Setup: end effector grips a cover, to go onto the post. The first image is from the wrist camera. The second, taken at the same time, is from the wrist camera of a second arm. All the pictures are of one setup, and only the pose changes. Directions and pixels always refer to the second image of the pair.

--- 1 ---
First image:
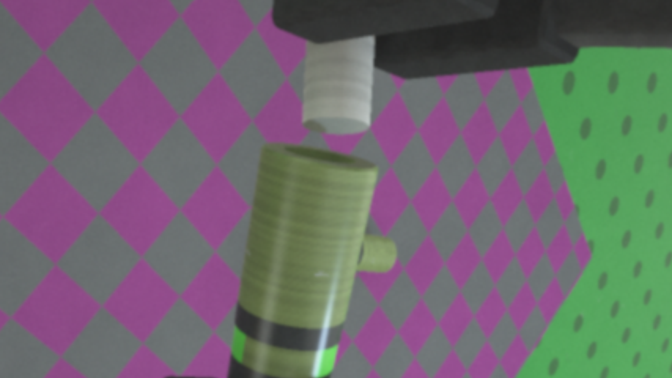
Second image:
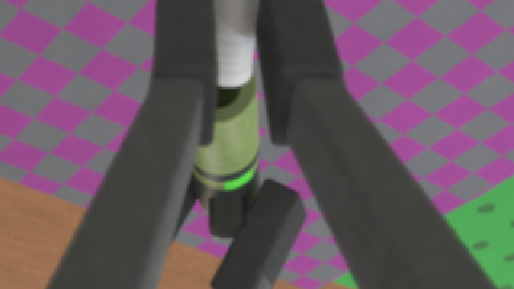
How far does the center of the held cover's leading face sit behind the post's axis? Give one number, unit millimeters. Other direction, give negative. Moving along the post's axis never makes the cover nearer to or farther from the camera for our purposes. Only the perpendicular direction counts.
0
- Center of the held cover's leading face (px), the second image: (216, 87)
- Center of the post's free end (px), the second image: (227, 71)
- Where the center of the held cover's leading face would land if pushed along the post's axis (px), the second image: (217, 70)

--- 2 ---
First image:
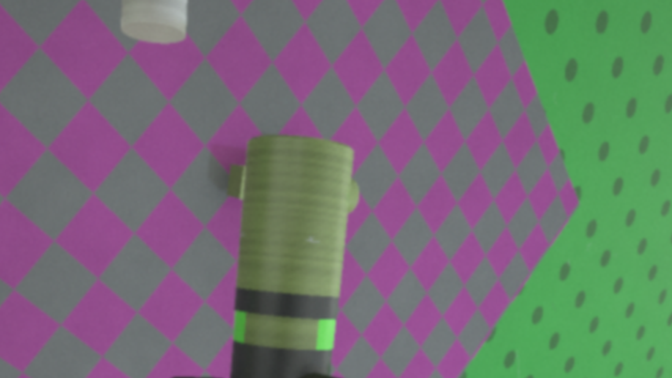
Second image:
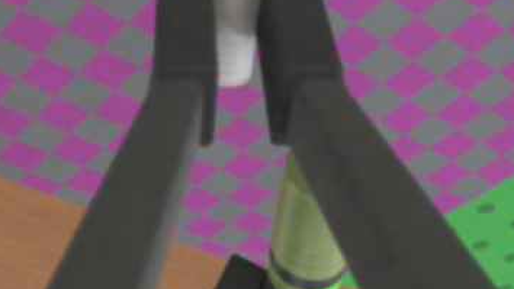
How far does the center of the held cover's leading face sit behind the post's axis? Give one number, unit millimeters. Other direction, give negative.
-6
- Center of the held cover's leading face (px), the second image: (326, 168)
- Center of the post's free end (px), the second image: (227, 71)
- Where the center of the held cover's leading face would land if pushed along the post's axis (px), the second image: (336, 111)
